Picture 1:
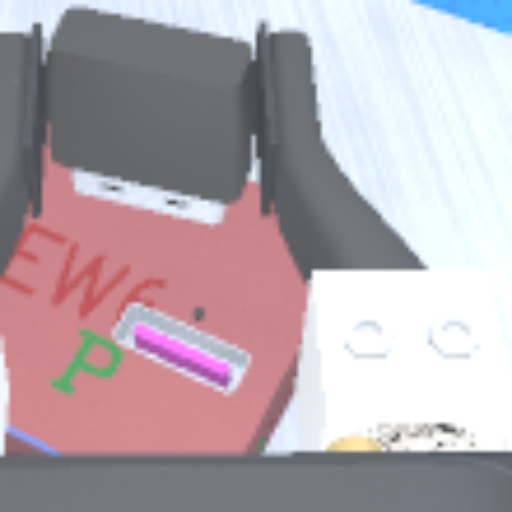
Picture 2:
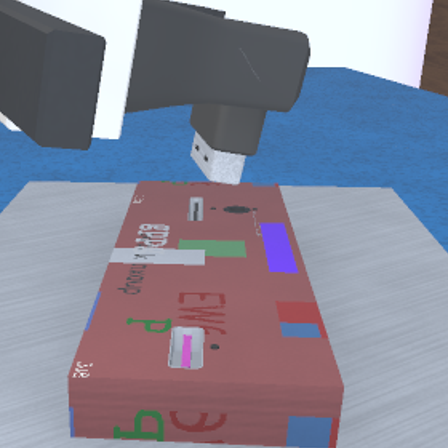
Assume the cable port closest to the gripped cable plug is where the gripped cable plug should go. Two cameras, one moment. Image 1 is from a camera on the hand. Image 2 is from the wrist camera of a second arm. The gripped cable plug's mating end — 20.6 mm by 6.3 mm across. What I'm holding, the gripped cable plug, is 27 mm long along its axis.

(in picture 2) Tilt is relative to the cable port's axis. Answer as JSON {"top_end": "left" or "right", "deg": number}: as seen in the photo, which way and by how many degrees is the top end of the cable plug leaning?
{"top_end": "right", "deg": 10.4}
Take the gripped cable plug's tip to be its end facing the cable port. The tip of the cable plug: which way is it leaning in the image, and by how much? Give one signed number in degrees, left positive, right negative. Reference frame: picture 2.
10.4°
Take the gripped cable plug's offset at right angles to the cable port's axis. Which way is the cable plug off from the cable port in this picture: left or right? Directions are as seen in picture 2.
right
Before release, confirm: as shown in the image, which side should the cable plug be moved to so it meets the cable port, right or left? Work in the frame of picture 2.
Left
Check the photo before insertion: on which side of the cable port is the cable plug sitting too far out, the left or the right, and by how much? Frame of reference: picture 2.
The right, 4.2 mm
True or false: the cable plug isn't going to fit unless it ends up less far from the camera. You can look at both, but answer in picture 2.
True
